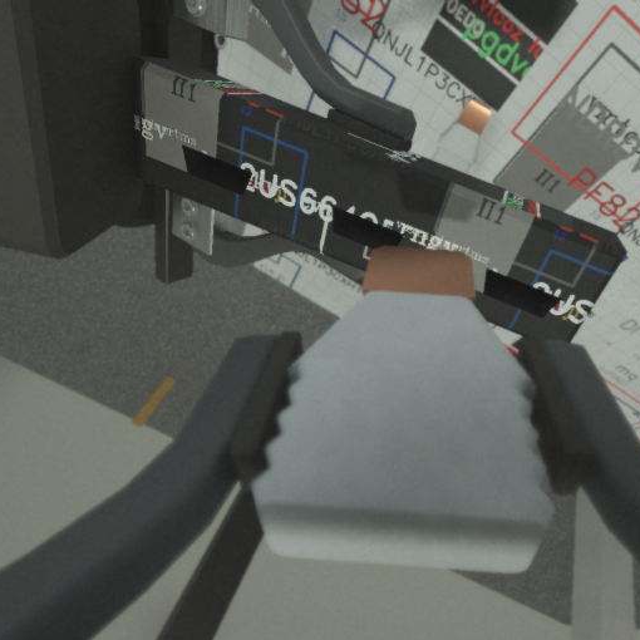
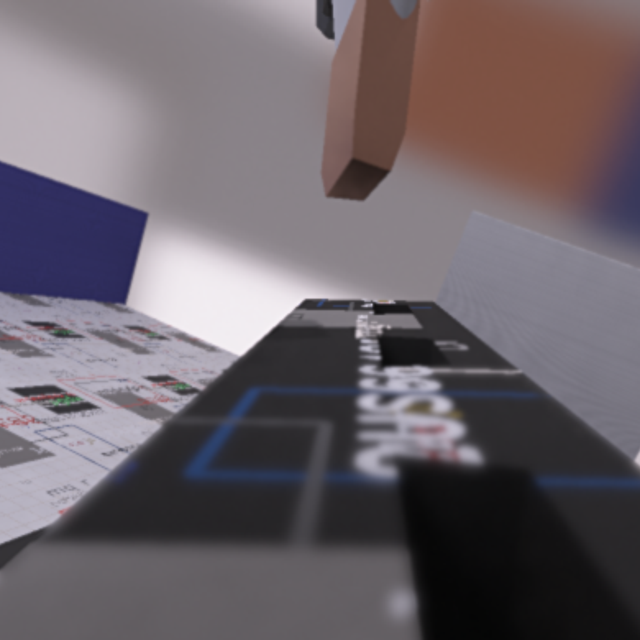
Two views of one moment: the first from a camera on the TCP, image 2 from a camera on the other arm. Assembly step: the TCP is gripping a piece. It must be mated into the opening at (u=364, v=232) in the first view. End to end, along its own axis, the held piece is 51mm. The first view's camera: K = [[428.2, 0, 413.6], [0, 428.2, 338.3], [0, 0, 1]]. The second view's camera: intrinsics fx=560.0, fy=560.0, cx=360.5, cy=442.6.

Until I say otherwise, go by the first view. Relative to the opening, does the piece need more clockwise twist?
Yes.
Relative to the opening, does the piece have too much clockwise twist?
No.
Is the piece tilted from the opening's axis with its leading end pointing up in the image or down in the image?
up
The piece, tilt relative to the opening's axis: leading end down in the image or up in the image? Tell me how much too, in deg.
9° up
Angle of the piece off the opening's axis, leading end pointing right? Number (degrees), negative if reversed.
-11
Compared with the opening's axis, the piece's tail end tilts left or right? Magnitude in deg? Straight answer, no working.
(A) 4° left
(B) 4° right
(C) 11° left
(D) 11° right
D
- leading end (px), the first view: (421, 259)
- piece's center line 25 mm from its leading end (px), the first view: (414, 347)
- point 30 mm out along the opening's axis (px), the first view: (301, 282)
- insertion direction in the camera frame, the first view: [0.24, -0.47, 0.85]
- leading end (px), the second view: (357, 183)
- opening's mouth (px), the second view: (409, 349)
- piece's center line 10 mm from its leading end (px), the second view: (367, 86)
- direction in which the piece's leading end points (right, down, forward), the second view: [-0.11, 0.99, 0.11]
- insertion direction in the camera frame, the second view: [-0.02, 0.94, 0.33]
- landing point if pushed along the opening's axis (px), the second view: (354, 326)
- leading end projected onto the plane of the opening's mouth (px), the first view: (437, 236)
